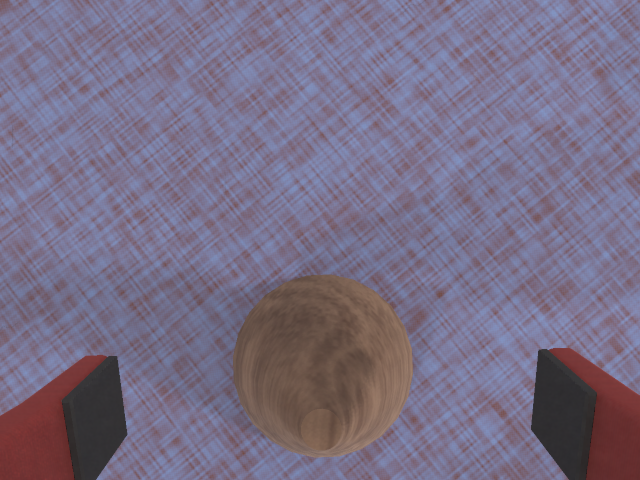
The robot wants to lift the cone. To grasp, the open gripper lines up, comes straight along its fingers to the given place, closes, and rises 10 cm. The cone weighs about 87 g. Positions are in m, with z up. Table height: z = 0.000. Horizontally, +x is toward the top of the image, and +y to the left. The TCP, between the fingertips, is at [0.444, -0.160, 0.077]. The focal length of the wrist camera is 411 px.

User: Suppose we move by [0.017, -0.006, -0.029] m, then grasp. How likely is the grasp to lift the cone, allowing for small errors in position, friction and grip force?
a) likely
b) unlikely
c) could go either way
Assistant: b

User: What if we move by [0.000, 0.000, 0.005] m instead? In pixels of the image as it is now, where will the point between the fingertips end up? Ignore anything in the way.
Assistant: [327, 398]

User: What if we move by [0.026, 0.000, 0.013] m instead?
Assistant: [327, 299]

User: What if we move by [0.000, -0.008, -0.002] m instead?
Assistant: [357, 390]
